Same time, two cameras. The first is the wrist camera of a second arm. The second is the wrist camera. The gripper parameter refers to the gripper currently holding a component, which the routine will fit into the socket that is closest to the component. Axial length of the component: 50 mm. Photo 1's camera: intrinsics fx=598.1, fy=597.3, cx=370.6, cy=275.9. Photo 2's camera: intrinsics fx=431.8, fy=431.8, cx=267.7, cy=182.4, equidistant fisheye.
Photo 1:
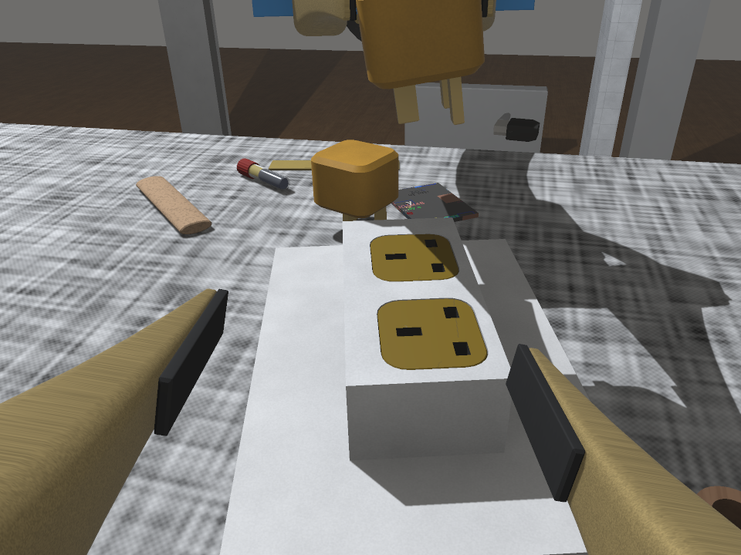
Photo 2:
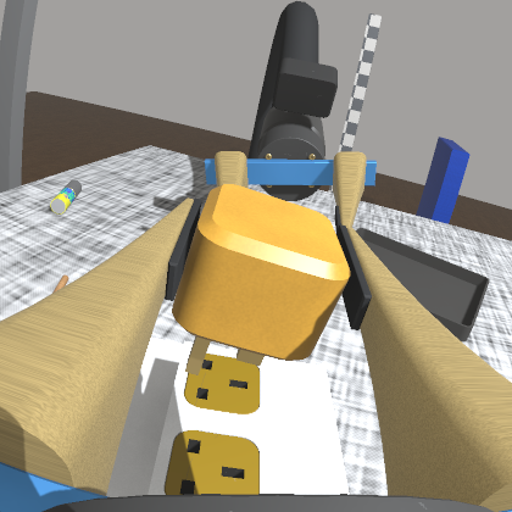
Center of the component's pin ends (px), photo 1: (428, 118)
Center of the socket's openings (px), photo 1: (412, 255)
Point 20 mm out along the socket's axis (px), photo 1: (413, 214)
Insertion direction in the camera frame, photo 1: [0.02, 0.86, 0.52]
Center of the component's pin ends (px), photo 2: (225, 354)
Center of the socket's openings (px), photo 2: (214, 470)
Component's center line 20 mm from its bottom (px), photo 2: (244, 305)
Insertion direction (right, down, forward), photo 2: [-0.20, 0.94, 0.27]
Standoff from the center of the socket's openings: 61.7 mm
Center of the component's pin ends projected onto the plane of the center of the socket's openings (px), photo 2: (204, 463)
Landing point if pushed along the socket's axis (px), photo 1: (423, 258)
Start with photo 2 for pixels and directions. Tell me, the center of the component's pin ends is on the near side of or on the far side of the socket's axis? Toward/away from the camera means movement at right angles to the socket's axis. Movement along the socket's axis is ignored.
Far side
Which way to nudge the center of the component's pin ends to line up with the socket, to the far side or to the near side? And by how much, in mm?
Near side, 2.5 mm
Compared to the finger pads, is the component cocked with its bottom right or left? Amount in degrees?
Left, 8°
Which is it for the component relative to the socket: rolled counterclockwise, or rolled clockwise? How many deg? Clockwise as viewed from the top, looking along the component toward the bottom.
0°
